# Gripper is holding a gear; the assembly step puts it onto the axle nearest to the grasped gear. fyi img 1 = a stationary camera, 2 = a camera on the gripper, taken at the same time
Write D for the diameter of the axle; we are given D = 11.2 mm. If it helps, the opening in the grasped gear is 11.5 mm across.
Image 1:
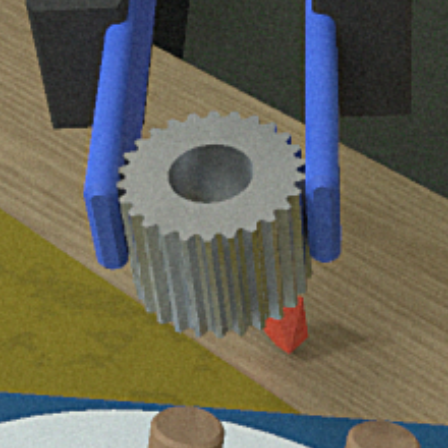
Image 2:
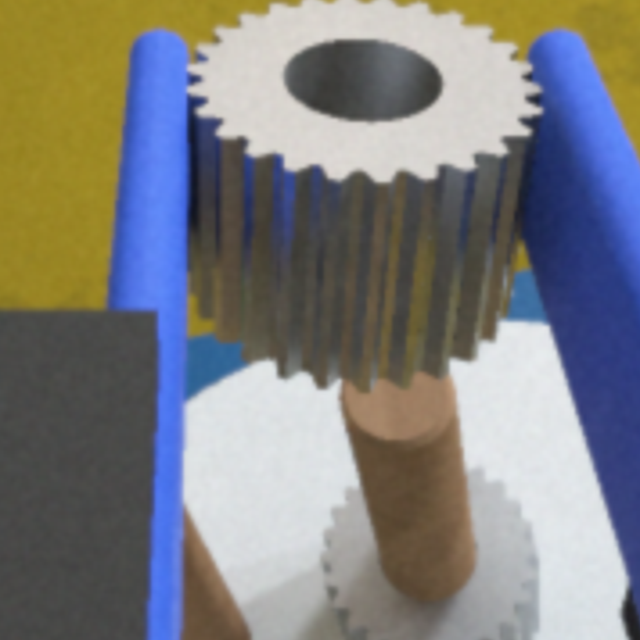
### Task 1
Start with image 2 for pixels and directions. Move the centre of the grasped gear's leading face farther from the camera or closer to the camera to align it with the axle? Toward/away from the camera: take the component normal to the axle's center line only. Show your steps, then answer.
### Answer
Image 2: leading end at x=347, y=278, axle at x=396, y=392
Image 1: leading end at x=222, y=271, axle at x=188, y=424
Let g be the gap along the axis, d the offset away from image 2's camera, and s the offset to the right in image 2
s ≈ -2.1 mm
In image 2 it looks 9.4 mm out along the axis: 0.46 g + 0.89 d + 0.02 s = 9.4
In image 1 it looks 22.2 mm out along the axis: 0.82 g - 0.57 d - 0.06 s = 22.2
Solving: g = 25.2 mm, d = -2.4 mm
Answer: farther
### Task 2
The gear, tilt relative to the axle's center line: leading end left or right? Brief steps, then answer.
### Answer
Leading end at x=347, y=278
10 mm back along its center line: x=355, y=176
If it were straight, that would be at x=331, y=206
The difference has a component of 29.1 px right
At about 13.48 px/mm, that's 29.1 / 13.48 = 2.2 mm
Its back end leans asin(2.2 / 10) = 13° that way, so its leading end points left
Answer: left
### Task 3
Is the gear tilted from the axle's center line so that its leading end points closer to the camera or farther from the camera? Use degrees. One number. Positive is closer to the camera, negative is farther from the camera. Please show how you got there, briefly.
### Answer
If it were straight, the gear would be seen about 33° from end-on
It's seen about 50° from end-on
Its back end leans 50 - 33 = 17° farther from the camera, so its leading end points closer to the camera
Answer: +17
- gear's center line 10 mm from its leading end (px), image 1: x=216, y=220
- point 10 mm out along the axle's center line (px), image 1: x=196, y=368
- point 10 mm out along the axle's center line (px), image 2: x=386, y=340
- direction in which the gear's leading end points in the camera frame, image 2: [0.00, 0.83, 0.55]
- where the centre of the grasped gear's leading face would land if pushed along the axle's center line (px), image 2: x=379, y=420
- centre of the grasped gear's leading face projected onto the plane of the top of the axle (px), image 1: x=201, y=416
